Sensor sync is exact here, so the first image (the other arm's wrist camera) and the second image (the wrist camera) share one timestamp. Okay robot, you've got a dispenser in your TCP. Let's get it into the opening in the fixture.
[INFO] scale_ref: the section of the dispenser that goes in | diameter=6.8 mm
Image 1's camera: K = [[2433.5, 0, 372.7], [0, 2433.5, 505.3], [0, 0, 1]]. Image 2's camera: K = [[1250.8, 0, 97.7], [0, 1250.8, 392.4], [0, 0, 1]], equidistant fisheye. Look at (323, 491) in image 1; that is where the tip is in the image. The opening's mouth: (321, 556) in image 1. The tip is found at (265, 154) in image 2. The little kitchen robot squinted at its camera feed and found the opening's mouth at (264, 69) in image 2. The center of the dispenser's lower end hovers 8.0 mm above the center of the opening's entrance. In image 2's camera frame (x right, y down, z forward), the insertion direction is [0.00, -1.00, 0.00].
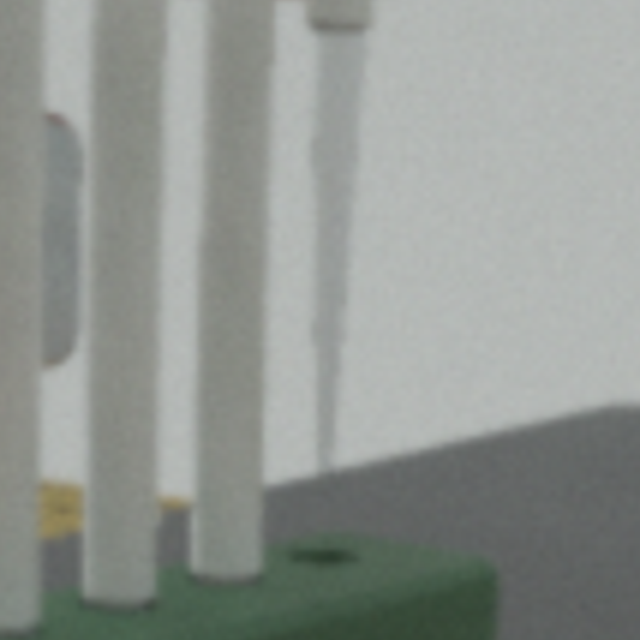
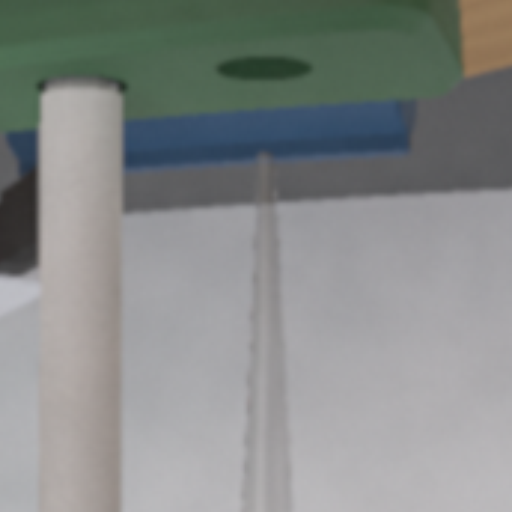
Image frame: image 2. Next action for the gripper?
It's lined up and straight, so slide it straight in.
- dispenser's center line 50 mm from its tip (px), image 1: (337, 64)
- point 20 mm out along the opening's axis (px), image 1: (326, 391)
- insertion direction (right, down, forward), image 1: [-0.03, 0.98, 0.17]
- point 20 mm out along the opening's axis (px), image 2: (266, 288)
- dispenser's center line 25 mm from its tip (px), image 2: (267, 435)
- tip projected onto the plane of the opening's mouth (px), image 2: (264, 69)
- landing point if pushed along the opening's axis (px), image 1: (321, 556)
